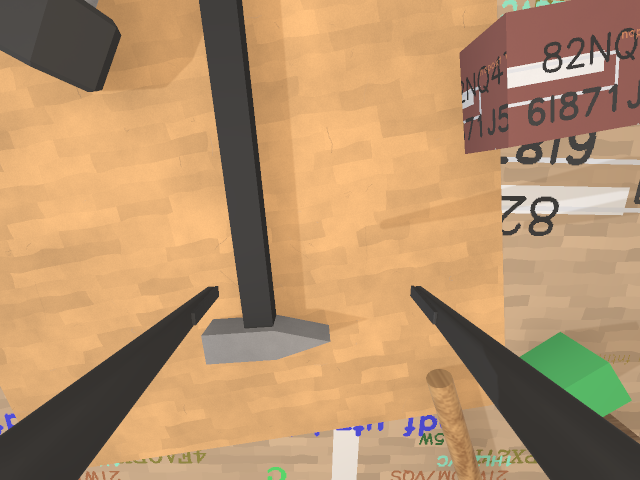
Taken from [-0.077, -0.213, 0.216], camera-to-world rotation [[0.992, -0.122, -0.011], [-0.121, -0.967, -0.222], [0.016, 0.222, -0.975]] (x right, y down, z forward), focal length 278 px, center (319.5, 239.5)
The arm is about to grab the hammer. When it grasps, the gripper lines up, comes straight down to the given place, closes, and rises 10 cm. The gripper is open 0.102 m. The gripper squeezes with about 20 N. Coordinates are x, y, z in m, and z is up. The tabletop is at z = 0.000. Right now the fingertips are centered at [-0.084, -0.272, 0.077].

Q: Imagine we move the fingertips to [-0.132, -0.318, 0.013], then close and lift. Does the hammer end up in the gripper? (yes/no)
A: yes
